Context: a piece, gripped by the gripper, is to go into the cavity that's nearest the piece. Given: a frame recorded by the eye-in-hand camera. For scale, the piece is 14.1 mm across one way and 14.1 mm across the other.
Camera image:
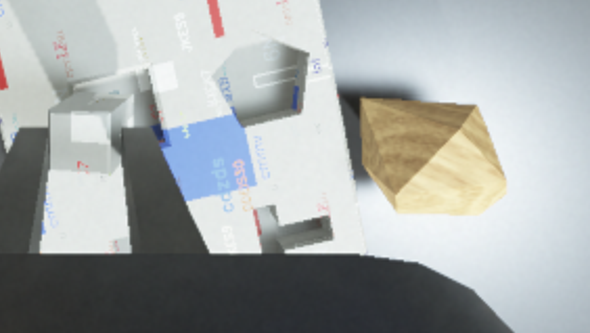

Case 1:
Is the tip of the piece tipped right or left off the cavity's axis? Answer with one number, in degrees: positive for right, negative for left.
12
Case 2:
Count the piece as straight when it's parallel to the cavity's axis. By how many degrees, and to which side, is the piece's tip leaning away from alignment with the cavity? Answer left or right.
12 degrees, right
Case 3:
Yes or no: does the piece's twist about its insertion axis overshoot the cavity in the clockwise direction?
Yes
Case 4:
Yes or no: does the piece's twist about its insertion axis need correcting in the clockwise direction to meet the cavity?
No
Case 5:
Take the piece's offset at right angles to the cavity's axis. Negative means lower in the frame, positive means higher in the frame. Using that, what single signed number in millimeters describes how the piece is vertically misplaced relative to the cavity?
-0.9 mm
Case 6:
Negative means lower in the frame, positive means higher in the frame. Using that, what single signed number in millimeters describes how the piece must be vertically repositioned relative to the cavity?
+0.9 mm
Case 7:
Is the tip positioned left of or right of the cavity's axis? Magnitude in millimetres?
Left, 3.4 mm
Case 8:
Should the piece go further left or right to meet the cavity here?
right
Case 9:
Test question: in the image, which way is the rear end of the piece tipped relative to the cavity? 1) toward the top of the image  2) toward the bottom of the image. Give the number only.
2
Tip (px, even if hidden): (105, 120)
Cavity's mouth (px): (119, 114)
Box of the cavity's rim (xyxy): [72, 67, 165, 160]
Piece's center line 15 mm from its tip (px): (92, 131)
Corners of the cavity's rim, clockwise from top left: (72, 85), (148, 67), (165, 142), (90, 160)
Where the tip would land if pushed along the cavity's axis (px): (106, 117)
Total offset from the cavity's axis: 3.5 mm
